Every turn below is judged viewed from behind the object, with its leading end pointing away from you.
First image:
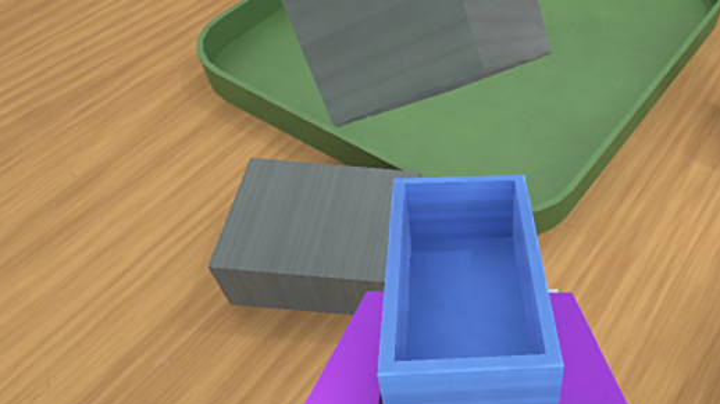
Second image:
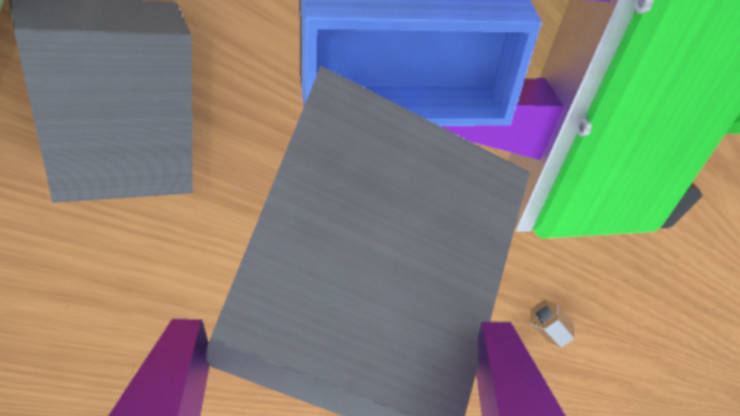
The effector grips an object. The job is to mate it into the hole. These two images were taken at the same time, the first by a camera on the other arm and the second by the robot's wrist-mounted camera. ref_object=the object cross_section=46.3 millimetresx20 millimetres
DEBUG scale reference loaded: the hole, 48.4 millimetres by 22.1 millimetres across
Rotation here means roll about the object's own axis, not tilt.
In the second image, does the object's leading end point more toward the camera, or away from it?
Away
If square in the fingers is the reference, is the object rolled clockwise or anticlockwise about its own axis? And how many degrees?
Clockwise, 17.5 degrees
